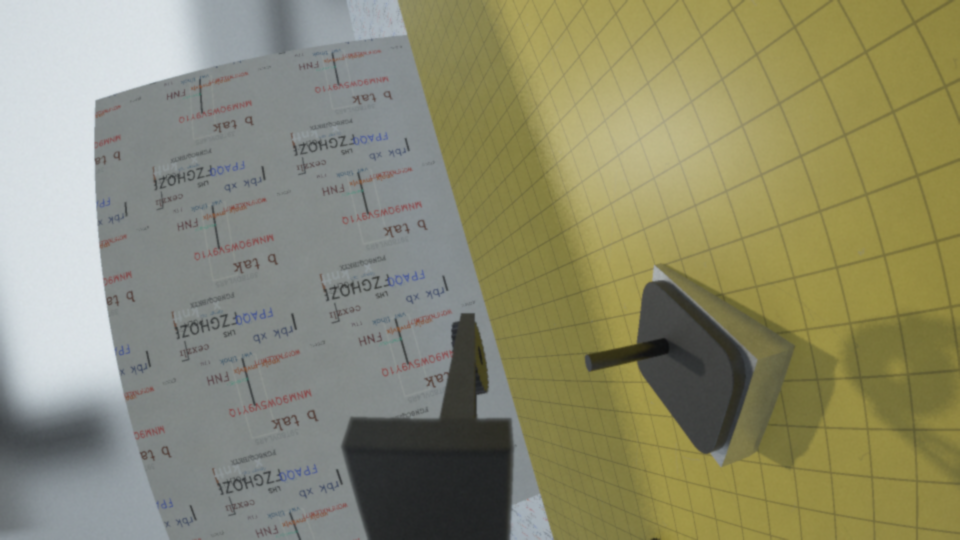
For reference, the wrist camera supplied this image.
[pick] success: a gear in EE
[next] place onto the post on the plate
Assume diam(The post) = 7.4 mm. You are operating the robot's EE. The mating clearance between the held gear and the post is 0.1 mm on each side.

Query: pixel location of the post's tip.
(588, 363)
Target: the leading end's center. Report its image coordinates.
(480, 355)
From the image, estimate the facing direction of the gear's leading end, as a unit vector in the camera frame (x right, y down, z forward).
[0.97, -0.21, -0.11]
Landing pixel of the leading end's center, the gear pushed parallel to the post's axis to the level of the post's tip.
(590, 335)
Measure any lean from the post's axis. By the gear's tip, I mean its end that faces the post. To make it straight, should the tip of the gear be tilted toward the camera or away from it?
The tip should be tilted 15.3° away from the camera.
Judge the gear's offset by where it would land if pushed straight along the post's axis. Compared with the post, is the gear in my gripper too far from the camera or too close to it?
It's too close to the camera.
